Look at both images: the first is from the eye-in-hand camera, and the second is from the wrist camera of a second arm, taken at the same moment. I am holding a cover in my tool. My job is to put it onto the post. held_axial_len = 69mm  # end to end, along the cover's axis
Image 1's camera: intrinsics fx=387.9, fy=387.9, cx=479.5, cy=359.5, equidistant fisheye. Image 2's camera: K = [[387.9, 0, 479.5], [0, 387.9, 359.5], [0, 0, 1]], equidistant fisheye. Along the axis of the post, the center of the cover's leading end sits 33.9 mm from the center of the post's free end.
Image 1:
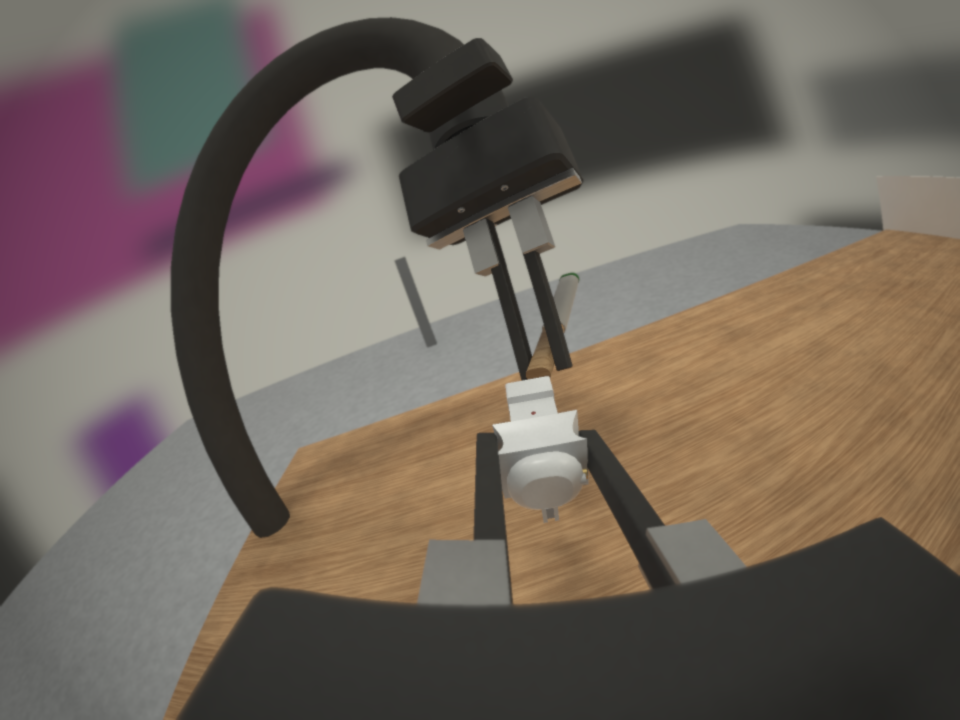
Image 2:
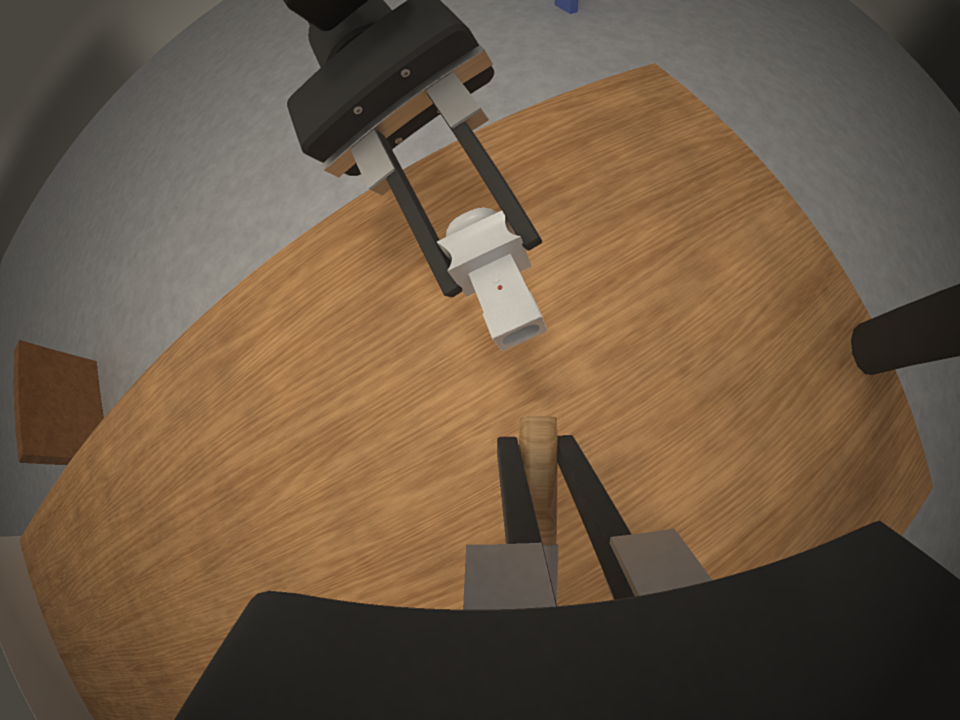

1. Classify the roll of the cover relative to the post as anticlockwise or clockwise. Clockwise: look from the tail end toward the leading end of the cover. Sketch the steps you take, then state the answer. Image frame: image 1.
Across its leading end, its midline runs from [507, 396] to [550, 389]
Matched to the post, that would run from [509, 401] to [549, 384]
So it's rolled about 14° clockwise
=> Clockwise

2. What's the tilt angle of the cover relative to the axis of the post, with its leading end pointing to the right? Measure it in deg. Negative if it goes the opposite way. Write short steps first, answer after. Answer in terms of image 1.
Leading end at [529, 393]
50 mm back along its center line: [541, 459]
If it were straight, that would be at [502, 467]
The difference has a component of 33.8 px to the right
At about 2.33 px/mm, that's 33.8 / 2.33 = 14.5 mm
Its tail end leans asin(14.5 / 50) = 17° that way, so its leading end points to the left
=> -17

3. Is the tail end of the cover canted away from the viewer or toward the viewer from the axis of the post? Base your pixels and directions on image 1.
Toward

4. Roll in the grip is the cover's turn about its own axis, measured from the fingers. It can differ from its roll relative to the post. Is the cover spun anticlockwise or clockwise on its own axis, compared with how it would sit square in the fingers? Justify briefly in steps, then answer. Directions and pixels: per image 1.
Across its leading end, its midline runs from [507, 396] to [550, 389]
Square in the fingers, that would run from [507, 393] to [551, 392]
So it's rolled about 11° anticlockwise
=> Anticlockwise

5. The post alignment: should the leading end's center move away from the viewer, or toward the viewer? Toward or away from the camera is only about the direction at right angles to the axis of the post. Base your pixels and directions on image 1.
Away

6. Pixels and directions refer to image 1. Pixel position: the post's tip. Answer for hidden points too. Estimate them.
[538, 375]

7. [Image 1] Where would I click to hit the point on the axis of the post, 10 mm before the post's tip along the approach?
[534, 385]

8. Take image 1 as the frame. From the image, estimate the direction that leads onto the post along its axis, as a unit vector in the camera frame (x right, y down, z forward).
[0.32, -0.58, 0.74]

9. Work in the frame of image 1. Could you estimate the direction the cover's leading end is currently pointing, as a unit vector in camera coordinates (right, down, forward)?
[0.00, -0.49, 0.87]

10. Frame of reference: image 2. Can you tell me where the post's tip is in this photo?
[538, 418]

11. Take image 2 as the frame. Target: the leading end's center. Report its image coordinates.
[521, 334]

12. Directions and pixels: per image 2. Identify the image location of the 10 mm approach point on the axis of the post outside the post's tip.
[538, 396]

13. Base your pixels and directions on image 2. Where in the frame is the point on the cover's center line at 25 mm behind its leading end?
[501, 289]

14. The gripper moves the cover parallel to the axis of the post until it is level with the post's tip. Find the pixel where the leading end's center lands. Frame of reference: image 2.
[521, 410]

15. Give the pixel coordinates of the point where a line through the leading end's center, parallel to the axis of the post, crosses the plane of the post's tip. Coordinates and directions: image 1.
[542, 355]
